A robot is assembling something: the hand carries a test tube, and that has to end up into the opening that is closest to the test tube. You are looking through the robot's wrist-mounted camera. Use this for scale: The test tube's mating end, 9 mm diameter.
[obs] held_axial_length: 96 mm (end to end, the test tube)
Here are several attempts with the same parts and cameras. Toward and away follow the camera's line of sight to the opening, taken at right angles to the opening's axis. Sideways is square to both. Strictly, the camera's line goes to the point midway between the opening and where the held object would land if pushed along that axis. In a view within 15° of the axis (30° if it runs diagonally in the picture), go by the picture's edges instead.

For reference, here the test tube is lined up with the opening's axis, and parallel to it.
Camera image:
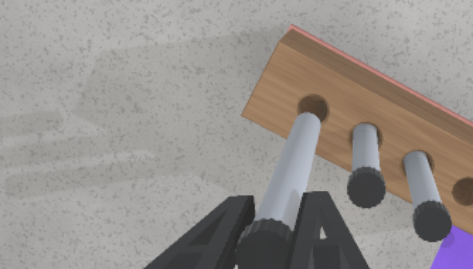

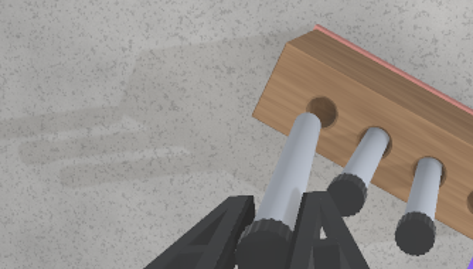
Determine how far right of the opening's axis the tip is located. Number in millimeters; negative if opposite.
-0.5
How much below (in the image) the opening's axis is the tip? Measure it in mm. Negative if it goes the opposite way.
0.0
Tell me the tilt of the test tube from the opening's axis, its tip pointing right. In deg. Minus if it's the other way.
-10
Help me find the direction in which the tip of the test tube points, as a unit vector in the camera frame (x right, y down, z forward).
[0.00, -0.26, 0.96]
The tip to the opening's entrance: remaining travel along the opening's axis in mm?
15.9 mm

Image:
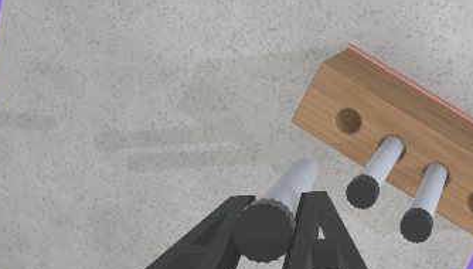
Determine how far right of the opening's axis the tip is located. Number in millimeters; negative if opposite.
1.7
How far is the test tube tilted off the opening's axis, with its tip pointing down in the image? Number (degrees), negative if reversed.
13
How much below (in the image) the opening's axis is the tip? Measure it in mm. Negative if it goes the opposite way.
0.6
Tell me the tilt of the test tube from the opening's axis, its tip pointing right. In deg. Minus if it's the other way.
-14
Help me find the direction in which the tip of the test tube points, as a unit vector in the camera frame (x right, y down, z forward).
[-0.01, -0.05, 1.00]
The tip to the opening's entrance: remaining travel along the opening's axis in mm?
61.4 mm

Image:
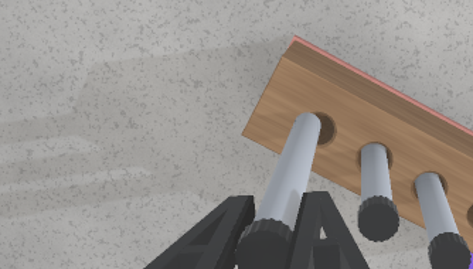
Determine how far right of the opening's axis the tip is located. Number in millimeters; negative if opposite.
-3.7
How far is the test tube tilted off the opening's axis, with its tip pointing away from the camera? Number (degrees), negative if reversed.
0
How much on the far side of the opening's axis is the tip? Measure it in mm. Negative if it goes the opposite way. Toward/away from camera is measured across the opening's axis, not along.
-1.9
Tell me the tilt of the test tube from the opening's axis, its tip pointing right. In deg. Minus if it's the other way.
0
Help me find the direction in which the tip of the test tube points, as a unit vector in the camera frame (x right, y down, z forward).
[0.00, -0.26, 0.96]
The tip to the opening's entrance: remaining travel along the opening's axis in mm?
3.7 mm

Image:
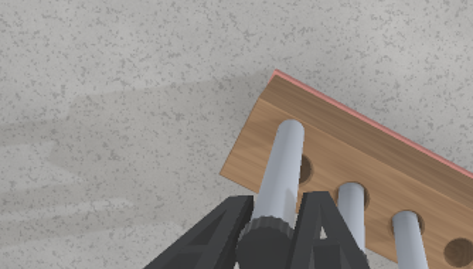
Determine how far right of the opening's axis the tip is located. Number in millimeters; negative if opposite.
-5.4
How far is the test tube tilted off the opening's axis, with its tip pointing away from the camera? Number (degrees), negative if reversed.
3
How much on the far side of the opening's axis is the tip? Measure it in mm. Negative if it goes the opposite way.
-13.0
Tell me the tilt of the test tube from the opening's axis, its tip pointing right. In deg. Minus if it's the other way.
-3
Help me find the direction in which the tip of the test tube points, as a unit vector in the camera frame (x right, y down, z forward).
[-0.06, -0.23, 0.97]
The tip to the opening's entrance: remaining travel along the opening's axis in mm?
1.6 mm

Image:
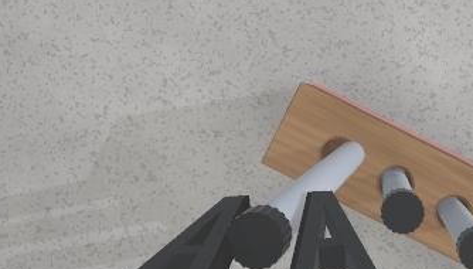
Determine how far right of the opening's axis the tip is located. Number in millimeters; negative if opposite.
5.1
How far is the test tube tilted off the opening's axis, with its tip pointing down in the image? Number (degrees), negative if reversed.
-5
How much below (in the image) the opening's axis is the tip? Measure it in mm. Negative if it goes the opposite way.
-0.6
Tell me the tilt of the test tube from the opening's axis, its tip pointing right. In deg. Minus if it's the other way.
9
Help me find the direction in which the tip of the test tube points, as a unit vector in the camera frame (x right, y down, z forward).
[0.17, -0.13, 0.98]
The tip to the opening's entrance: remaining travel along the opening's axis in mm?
Unclear when looking along the axis: roughly 0 to 9 mm. A look from the side would settle it.

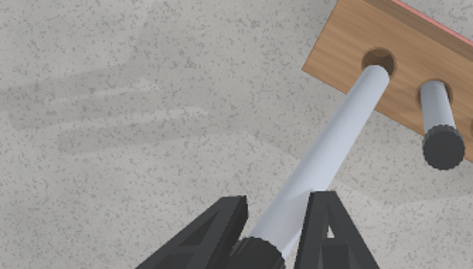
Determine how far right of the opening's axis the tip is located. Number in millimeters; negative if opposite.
0.1
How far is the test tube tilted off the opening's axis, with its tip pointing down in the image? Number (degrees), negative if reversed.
-11
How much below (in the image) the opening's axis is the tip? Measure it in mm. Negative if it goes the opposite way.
0.6
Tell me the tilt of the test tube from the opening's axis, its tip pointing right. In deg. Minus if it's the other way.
12
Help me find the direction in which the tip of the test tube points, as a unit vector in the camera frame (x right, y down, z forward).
[0.28, -0.47, 0.84]
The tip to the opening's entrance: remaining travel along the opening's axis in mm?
Unclear when looking along the axis: roughly 0 to 19 mm. A look from the side would settle it.
